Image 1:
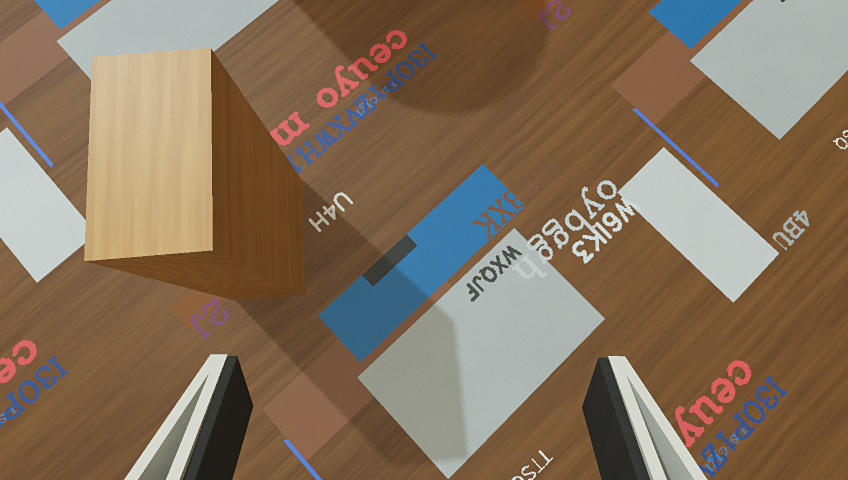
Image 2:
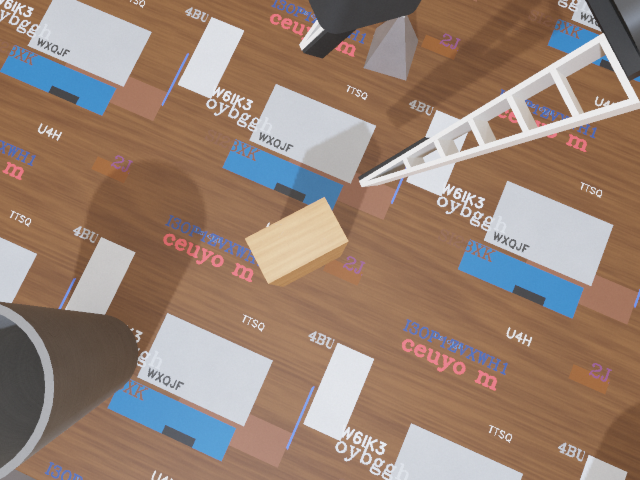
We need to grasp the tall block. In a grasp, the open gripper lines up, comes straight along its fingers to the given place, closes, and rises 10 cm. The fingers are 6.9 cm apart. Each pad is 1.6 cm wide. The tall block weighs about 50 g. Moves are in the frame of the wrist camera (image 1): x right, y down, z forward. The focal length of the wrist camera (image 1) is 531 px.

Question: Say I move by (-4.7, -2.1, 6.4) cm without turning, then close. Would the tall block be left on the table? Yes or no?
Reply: No

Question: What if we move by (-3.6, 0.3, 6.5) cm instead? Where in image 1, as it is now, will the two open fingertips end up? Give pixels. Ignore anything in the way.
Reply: (202, 337) and (415, 338)

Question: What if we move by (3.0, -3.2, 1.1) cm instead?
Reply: (399, 221) and (710, 223)

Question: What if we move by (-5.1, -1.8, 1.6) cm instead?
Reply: (49, 286) and (348, 288)

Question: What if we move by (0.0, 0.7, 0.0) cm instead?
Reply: (246, 414) and (588, 416)

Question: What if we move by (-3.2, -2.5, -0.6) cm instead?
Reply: (65, 259) and (429, 261)

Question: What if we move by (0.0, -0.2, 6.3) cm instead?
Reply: (312, 322) and (528, 323)

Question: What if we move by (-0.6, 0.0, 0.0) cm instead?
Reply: (218, 380) and (561, 382)
